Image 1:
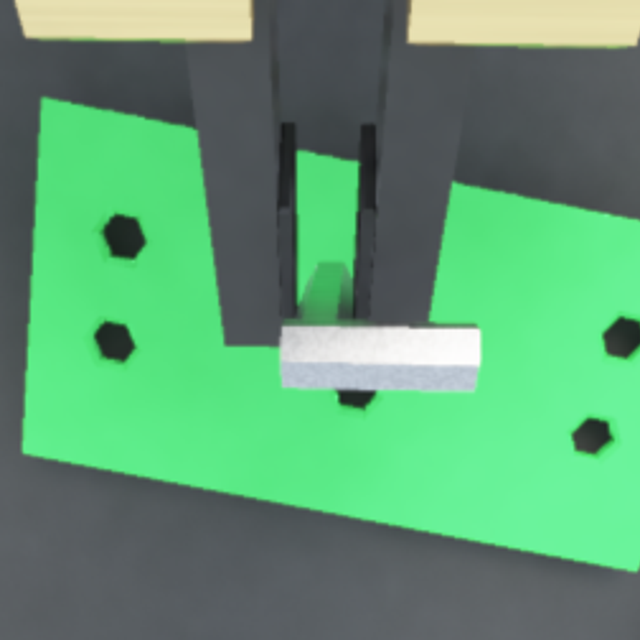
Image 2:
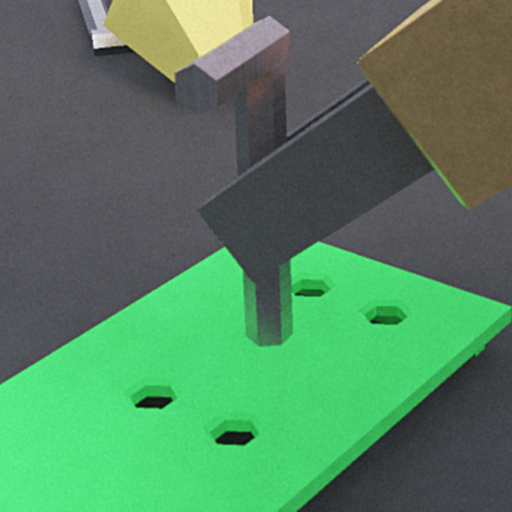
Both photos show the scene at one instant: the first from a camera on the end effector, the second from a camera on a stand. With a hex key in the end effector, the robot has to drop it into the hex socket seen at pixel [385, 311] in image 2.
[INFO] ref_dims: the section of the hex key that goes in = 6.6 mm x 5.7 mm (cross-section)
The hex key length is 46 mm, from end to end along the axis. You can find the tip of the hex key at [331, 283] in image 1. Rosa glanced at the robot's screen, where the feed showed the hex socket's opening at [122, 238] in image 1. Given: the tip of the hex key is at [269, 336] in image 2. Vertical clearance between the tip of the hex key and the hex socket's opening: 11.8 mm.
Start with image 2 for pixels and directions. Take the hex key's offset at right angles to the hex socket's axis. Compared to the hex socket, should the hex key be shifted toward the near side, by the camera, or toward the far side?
Toward the far side, 25.2 mm.
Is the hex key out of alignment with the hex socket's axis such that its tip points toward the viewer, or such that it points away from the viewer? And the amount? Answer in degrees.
0°
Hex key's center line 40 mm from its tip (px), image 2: [258, 65]
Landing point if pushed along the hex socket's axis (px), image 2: [272, 408]
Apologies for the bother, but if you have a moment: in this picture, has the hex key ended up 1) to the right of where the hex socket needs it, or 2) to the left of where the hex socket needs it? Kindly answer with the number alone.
2
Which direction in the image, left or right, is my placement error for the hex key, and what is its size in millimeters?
Left, 17.1 mm
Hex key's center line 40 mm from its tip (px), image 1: [318, 348]
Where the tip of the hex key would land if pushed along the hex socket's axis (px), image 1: [333, 270]
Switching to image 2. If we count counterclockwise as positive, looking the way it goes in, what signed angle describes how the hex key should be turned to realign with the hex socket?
-10°
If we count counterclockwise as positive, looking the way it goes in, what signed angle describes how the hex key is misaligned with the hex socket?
10°
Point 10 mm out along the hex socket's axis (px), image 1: [105, 247]
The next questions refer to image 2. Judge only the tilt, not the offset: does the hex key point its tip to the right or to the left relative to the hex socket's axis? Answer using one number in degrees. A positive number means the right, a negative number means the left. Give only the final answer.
0
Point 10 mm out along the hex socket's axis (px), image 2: [385, 256]
